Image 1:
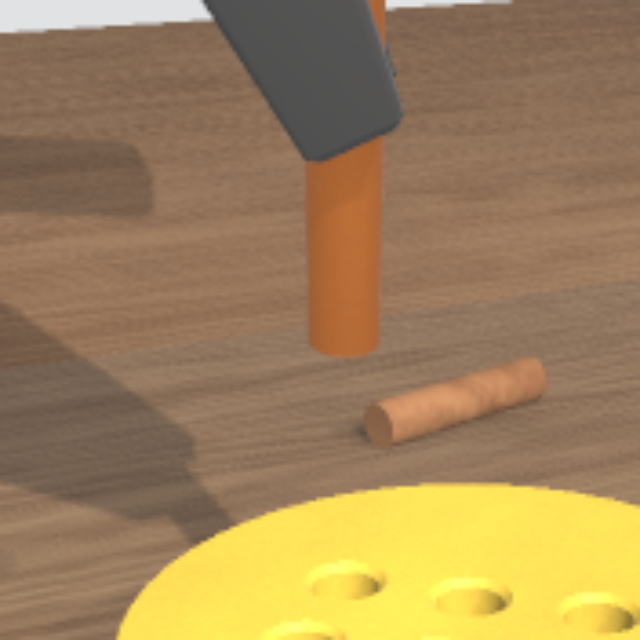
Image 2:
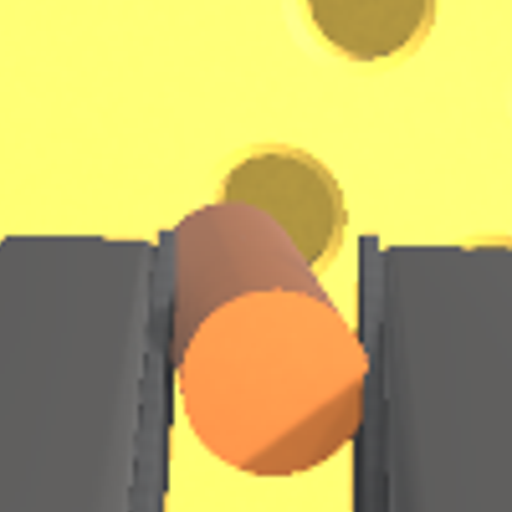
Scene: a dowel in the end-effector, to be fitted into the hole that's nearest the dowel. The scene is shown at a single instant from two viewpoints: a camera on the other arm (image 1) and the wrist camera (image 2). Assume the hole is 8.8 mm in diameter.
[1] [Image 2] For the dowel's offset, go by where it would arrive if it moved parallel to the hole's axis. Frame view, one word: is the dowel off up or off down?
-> up
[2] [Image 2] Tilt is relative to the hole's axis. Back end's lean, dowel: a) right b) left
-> a
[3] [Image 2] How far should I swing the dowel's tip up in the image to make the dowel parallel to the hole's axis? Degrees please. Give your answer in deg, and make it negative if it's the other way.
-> 1
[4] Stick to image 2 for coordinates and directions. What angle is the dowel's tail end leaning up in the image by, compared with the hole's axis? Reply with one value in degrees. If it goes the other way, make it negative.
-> 1
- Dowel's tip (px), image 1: (344, 338)
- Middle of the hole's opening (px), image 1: (345, 580)
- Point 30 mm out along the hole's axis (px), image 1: (336, 351)
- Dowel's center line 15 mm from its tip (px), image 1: (344, 215)
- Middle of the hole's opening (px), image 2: (270, 218)
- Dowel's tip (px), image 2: (227, 272)
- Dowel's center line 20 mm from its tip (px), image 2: (247, 320)
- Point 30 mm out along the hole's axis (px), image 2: (210, 281)
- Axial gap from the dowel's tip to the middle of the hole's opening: 32.0 mm
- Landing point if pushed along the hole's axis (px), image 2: (288, 206)
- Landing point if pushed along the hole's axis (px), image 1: (352, 585)
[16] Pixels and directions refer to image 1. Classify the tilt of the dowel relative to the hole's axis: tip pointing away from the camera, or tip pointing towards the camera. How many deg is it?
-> 11° away
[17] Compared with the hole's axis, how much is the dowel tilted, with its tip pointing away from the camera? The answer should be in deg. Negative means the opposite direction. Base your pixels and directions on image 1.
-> 11
